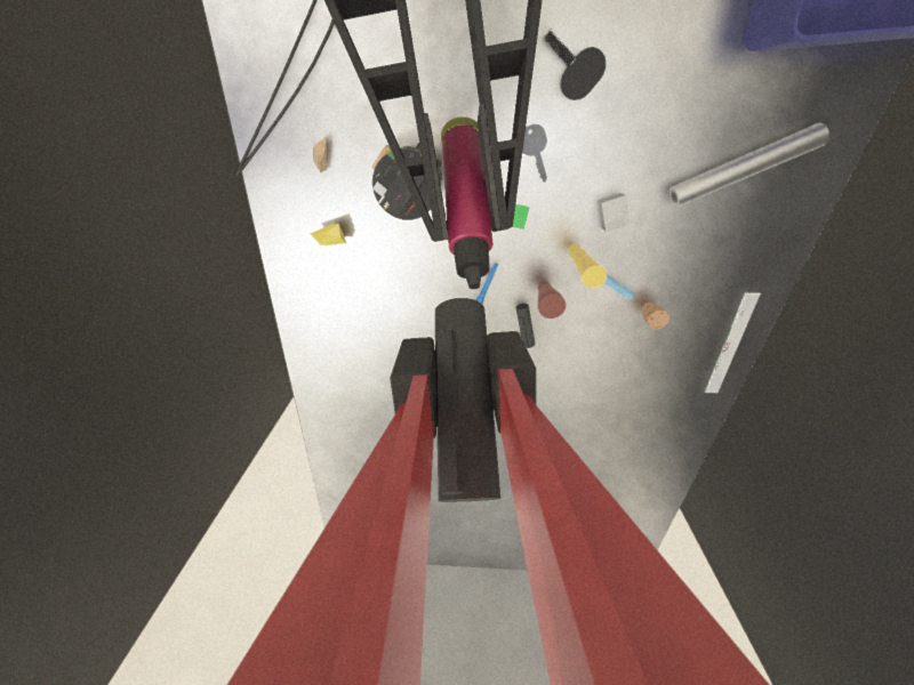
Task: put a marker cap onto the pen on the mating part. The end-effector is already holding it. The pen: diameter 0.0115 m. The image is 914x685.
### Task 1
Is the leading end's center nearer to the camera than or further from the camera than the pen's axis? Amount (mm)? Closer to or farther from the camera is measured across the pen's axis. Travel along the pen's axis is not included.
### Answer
0.0 mm
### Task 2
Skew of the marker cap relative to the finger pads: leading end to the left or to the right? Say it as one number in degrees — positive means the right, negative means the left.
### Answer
0.9
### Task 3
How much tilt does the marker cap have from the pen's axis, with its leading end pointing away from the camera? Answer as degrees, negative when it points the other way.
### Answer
5.3
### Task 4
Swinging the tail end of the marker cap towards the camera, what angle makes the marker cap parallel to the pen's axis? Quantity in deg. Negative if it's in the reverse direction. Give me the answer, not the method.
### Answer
-5.3
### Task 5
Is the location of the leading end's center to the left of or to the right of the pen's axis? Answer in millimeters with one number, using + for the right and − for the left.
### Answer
-5.0
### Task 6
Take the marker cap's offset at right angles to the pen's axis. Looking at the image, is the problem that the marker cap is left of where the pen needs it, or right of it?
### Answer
It's left of it.
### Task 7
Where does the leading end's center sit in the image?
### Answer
[459, 310]
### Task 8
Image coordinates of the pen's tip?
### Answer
[474, 286]
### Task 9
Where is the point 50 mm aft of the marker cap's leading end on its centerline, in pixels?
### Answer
[469, 487]
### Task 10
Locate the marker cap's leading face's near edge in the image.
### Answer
[458, 297]
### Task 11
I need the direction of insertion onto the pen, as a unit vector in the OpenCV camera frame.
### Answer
[-0.06, -0.94, 0.34]
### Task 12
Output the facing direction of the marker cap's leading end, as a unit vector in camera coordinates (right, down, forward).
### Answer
[-0.04, -0.90, 0.42]
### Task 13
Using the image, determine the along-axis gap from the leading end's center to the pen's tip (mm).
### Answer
7.5 mm
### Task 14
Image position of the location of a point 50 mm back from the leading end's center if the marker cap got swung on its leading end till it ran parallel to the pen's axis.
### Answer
[472, 488]
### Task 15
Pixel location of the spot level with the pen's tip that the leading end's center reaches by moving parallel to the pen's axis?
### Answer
[458, 288]
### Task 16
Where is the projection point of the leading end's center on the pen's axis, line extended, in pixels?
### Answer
[476, 309]
